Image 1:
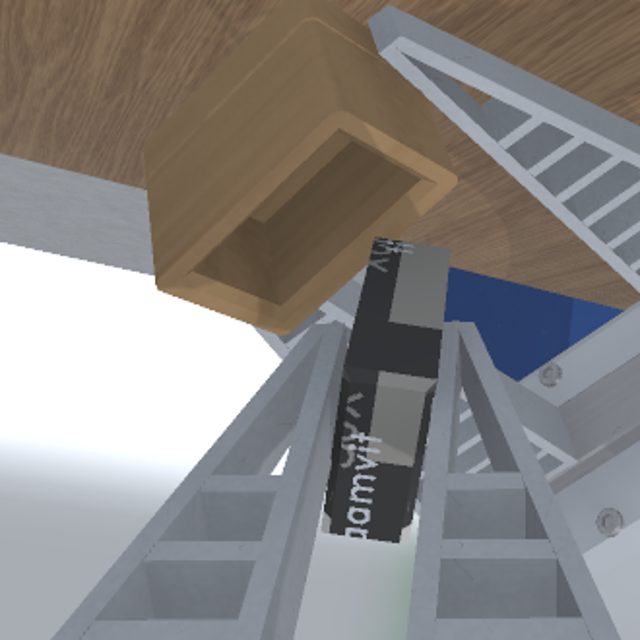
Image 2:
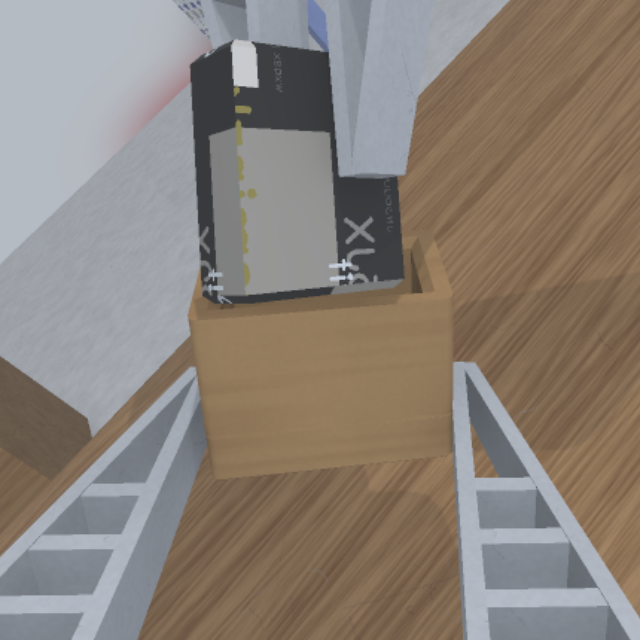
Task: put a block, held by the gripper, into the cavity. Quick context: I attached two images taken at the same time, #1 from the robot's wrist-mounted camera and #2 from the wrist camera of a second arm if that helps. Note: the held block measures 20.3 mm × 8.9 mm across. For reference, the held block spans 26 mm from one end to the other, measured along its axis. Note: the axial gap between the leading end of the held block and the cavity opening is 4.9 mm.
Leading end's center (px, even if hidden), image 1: [401, 312]
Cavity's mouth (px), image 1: [309, 232]
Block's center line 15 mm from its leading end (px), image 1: [388, 391]
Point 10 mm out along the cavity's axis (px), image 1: [325, 300]
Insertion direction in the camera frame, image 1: [-0.30, -0.63, 0.72]
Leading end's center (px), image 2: [308, 295]
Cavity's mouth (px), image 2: [321, 270]
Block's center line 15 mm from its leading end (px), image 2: [299, 158]
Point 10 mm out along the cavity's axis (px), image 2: [316, 198]
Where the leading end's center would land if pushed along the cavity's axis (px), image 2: [311, 334]
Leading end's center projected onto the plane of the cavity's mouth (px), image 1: [392, 281]
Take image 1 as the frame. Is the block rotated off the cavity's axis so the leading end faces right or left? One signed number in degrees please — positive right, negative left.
15.4
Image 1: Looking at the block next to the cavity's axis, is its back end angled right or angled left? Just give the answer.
Left
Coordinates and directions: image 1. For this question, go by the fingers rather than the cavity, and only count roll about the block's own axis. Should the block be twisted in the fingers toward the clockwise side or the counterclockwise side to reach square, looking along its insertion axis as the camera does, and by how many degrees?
the counterclockwise side, 11.0 degrees
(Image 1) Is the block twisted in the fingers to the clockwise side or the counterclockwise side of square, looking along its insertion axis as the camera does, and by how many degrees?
the clockwise side, 11.0 degrees
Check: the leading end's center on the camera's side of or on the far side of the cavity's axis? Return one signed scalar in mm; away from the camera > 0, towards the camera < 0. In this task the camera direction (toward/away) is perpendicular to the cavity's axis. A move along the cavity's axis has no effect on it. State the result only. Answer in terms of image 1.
12.8
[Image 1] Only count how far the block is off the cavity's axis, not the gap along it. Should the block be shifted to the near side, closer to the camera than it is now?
Yes
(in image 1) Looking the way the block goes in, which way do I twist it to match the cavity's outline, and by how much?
Clockwise, 35.8°
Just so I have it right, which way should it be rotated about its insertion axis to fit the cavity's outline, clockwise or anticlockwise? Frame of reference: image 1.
Clockwise
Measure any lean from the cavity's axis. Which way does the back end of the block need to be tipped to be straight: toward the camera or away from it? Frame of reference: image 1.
The back end needs to be tipped away from the camera.
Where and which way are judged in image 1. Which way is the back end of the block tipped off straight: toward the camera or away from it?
The back end is tipped toward the camera.
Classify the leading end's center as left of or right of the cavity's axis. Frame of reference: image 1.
Right
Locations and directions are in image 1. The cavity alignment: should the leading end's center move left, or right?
Left
